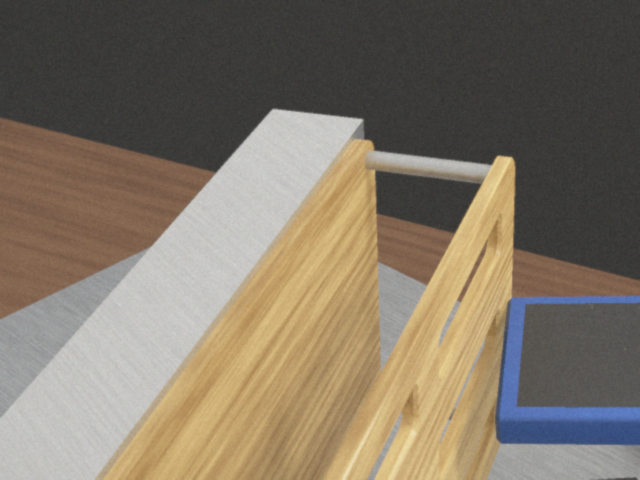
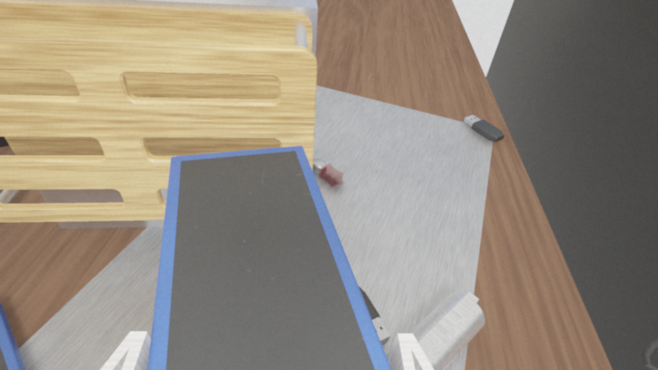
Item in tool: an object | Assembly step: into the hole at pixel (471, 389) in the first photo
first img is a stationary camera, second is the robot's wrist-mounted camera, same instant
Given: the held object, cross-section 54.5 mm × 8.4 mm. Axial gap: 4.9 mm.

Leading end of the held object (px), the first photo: (502, 366)
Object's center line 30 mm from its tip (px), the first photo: (623, 366)
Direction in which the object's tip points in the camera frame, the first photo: [-0.98, 0.02, 0.21]
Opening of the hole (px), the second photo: (213, 150)
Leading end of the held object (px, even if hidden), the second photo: (240, 157)
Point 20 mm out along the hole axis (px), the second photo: (206, 180)
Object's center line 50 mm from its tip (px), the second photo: (252, 240)
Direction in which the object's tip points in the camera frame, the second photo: [-0.26, -0.60, 0.76]
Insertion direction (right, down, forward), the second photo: [-0.08, -0.67, 0.74]
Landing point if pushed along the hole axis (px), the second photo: (241, 150)
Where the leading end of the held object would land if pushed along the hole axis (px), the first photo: (483, 363)
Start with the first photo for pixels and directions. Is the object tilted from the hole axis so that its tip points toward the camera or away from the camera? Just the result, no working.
Toward
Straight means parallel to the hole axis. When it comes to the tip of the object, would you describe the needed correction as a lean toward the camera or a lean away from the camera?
Away
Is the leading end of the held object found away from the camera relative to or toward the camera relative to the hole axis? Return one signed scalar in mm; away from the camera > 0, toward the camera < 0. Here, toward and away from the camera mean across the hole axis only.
9.5
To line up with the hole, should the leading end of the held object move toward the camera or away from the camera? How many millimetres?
Toward, 9.5 mm
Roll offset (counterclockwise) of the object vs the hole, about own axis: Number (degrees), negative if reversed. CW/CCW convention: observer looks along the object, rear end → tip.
-0.5
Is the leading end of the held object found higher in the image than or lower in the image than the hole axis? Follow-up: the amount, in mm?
Higher, 6.9 mm
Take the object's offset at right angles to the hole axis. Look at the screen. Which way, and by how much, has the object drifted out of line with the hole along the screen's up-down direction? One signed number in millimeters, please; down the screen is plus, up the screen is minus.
-6.9 mm
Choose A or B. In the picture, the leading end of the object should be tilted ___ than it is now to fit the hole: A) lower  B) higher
B
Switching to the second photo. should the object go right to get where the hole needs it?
no
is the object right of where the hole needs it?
yes
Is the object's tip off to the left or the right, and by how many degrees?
The left, 8.6°
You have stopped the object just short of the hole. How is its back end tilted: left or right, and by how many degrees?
Right, 8.6°
